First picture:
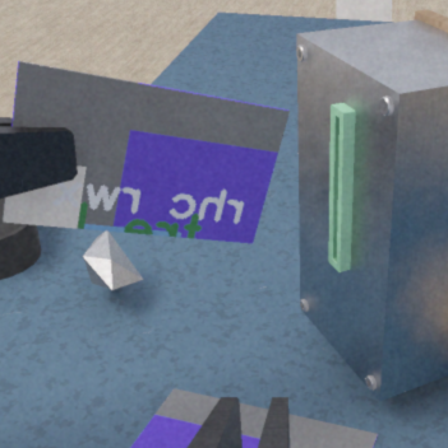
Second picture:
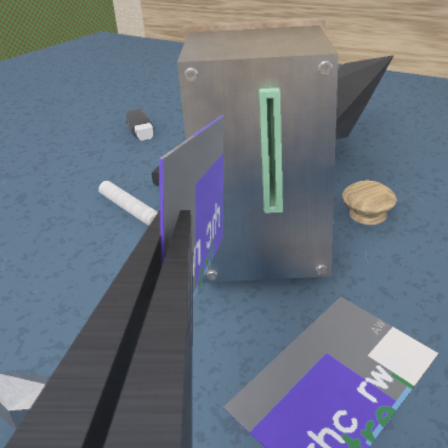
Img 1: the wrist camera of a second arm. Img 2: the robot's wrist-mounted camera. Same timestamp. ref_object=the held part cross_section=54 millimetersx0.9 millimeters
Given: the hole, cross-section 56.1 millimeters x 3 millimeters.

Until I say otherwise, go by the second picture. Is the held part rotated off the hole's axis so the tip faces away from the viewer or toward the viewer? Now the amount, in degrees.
Away, 16°
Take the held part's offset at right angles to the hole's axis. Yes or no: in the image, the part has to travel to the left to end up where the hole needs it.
No
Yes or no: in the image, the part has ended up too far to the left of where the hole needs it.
Yes
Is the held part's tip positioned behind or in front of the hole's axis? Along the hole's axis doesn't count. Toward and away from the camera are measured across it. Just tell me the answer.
Behind
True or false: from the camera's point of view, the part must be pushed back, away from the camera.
False
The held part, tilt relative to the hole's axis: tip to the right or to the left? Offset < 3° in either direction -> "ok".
Right
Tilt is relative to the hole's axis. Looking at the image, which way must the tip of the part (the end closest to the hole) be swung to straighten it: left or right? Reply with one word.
left
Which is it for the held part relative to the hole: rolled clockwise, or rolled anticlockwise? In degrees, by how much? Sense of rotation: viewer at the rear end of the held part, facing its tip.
Clockwise, 3°
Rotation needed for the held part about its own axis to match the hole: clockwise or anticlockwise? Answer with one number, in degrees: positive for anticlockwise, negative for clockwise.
+3
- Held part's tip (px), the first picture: (270, 179)
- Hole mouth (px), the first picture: (335, 193)
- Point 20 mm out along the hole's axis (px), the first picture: (283, 204)
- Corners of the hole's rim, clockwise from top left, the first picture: (334, 115), (339, 118), (336, 262), (332, 258)
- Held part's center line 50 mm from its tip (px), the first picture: (129, 161)
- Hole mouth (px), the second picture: (271, 155)
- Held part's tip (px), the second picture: (222, 177)
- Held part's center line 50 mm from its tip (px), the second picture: (195, 215)
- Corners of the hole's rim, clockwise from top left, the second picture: (266, 98), (273, 98), (276, 207), (270, 207)
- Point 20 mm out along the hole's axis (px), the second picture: (274, 178)
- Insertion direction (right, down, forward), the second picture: [-0.02, -0.43, 0.90]
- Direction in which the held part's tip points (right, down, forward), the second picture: [0.13, -0.16, 0.98]
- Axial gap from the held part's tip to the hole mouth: 14.8 mm
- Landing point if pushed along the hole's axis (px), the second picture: (223, 161)
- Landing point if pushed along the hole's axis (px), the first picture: (307, 172)
